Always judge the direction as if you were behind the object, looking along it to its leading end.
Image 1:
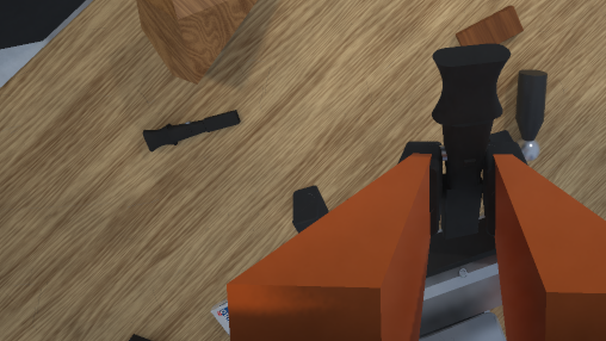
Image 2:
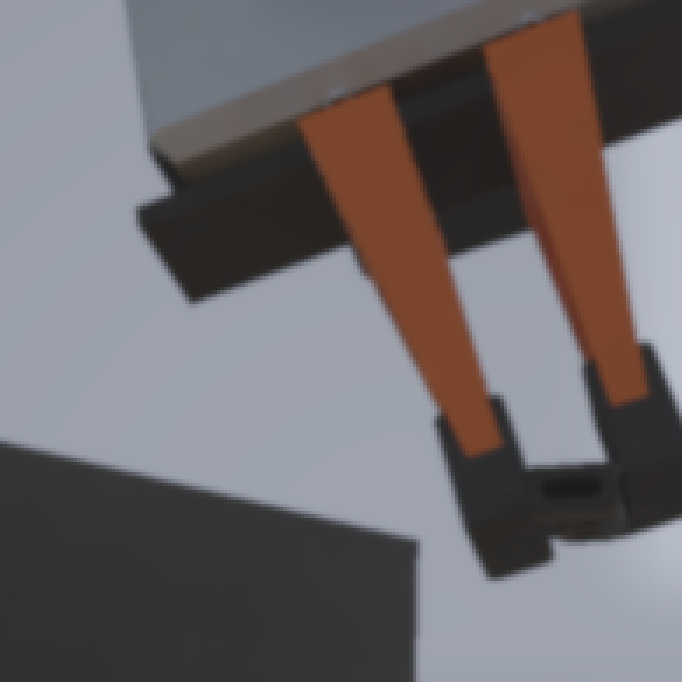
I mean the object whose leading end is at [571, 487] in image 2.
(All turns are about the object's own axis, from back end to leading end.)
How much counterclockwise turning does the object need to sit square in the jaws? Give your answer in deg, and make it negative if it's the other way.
-15

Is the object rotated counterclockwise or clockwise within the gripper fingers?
counterclockwise

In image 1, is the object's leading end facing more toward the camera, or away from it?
away
